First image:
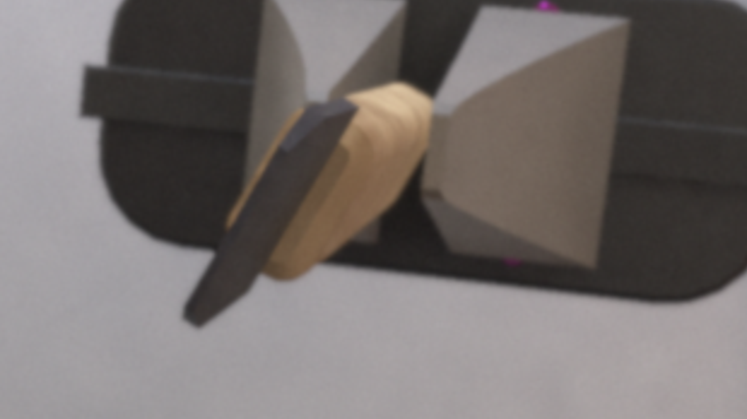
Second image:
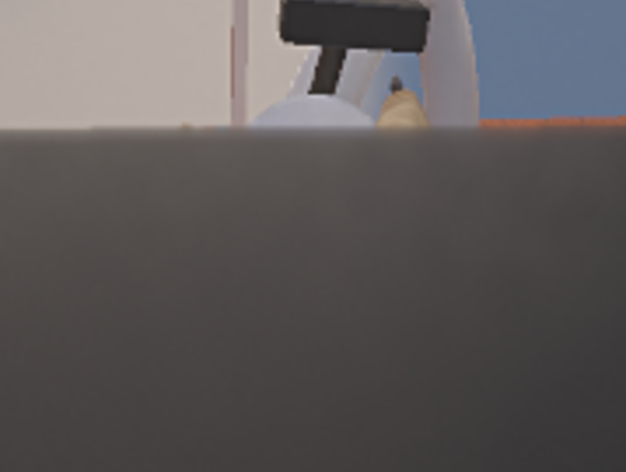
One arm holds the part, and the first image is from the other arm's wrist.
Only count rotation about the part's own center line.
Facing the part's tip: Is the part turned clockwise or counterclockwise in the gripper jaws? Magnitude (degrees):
Clockwise, 25°
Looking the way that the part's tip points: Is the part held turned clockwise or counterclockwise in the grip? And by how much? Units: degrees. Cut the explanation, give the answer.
Counterclockwise, 25°
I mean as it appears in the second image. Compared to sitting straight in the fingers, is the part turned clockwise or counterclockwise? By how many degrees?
Counterclockwise, 25°
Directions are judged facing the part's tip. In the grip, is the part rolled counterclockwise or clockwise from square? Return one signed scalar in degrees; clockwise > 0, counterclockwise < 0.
+25
